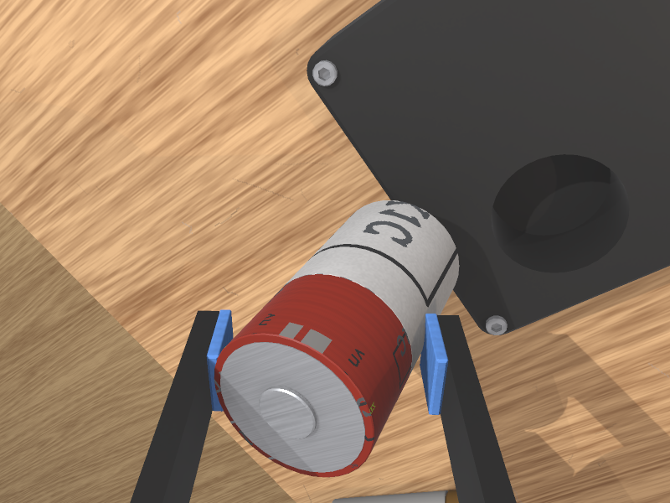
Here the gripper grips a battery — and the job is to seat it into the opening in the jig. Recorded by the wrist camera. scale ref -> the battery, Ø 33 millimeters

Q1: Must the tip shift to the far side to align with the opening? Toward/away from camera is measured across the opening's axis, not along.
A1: no
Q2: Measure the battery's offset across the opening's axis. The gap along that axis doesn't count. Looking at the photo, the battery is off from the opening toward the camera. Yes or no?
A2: No
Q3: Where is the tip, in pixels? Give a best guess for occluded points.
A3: [397, 257]
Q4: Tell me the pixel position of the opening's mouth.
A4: [558, 216]
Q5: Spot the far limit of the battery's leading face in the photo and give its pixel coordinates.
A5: [403, 310]
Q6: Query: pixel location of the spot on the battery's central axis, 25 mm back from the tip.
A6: [362, 307]
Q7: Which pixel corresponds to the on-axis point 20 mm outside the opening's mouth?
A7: [570, 253]
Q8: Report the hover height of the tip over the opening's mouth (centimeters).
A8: 1.30
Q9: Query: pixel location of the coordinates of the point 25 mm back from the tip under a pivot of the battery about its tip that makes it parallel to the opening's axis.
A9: [387, 311]
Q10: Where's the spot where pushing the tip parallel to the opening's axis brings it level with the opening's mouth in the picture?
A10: [401, 235]
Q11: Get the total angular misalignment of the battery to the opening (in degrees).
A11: 14
